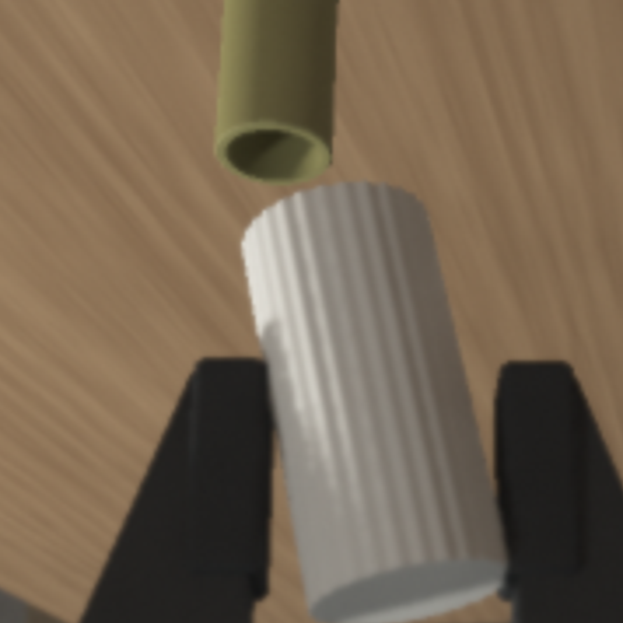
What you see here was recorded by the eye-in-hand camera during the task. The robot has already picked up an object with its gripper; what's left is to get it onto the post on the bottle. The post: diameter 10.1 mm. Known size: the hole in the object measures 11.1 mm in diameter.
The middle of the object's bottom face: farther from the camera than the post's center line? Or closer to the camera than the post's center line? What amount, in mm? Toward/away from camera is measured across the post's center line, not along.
5 mm closer

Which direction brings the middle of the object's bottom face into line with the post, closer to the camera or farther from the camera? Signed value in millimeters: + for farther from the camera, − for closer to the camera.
5

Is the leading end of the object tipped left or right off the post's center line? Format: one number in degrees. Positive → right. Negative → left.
-12

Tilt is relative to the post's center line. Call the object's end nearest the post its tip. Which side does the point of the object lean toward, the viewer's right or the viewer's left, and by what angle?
The viewer's left, 12°

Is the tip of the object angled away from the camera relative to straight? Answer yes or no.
yes

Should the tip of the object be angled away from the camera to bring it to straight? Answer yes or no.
no

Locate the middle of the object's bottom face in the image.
[336, 233]

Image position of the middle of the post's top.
[273, 155]

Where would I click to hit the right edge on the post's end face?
[332, 159]

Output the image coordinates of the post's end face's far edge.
[273, 186]

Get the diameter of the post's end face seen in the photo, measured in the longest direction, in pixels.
118

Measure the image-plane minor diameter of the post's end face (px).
62

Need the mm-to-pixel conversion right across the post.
11.8

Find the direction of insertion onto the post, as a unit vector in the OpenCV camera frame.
[0.00, -0.94, 0.34]

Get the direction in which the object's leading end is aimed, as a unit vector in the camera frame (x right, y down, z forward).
[-0.21, -0.92, 0.34]

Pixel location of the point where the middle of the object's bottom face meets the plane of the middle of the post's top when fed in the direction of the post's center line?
[339, 124]

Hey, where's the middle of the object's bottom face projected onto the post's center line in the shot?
[268, 261]

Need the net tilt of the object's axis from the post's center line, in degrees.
12
